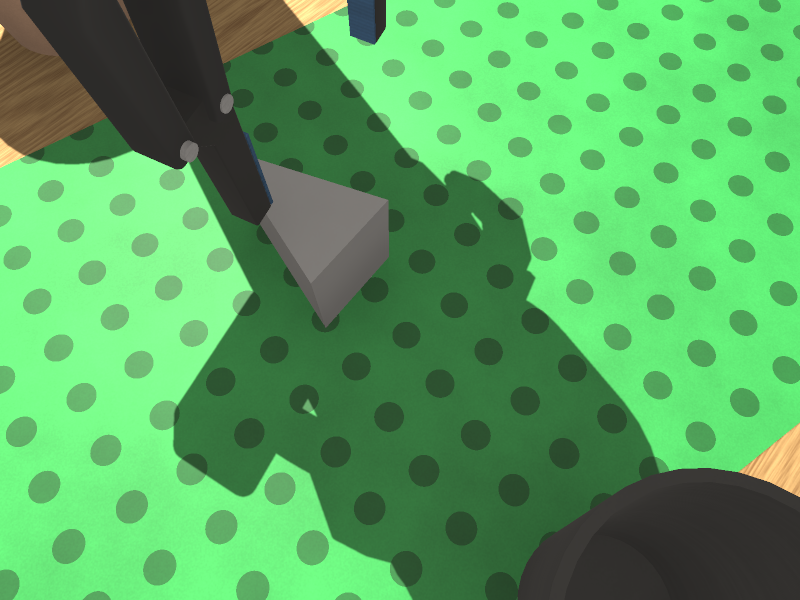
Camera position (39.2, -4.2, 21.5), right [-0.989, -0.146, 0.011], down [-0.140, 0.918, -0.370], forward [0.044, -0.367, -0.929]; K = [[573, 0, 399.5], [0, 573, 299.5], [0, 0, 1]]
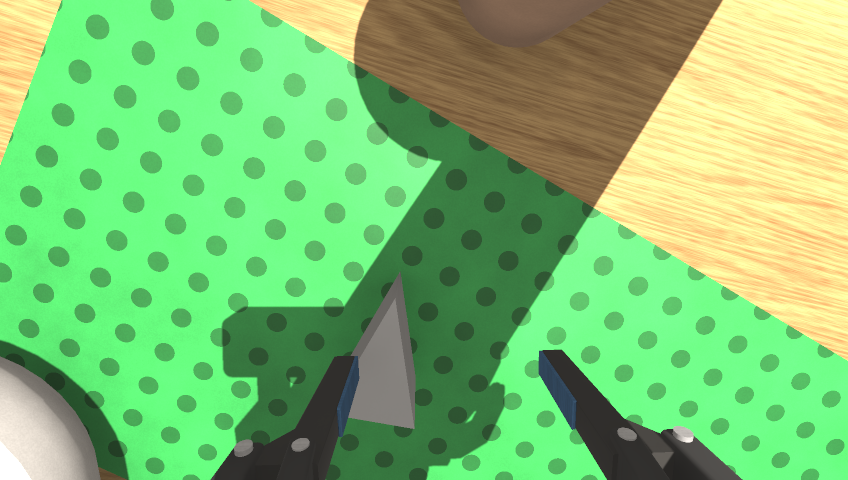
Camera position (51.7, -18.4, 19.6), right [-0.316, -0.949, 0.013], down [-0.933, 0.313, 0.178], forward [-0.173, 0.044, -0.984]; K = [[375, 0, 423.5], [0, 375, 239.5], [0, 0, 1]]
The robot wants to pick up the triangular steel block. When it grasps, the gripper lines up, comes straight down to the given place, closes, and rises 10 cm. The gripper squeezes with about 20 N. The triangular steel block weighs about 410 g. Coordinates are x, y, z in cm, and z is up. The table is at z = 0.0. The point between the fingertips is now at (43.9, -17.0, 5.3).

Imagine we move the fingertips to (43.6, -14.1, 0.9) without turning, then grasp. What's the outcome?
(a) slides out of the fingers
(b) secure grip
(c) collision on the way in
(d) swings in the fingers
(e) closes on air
b
